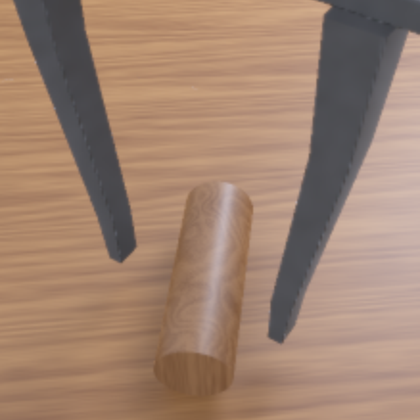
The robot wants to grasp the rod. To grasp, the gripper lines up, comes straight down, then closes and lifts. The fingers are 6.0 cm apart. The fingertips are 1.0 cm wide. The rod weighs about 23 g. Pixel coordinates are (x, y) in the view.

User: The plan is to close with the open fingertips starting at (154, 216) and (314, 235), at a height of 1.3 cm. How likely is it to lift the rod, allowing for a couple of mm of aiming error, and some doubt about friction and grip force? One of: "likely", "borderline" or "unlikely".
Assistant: likely
